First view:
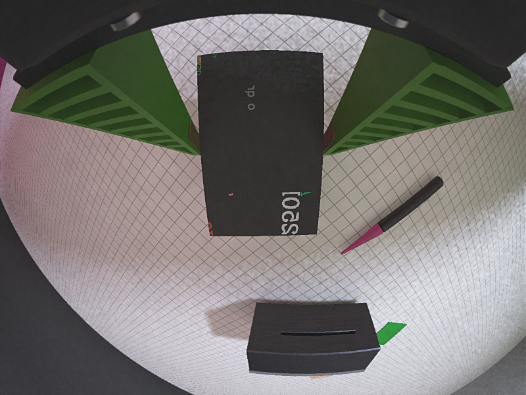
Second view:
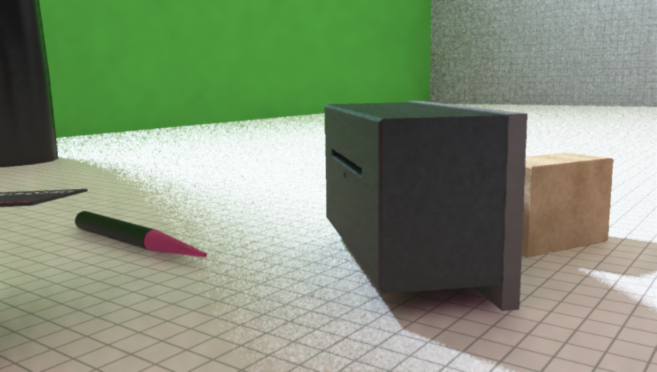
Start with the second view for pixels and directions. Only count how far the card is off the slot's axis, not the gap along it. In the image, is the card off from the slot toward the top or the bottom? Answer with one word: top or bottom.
bottom
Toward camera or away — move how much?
38.9 mm away from the camera.
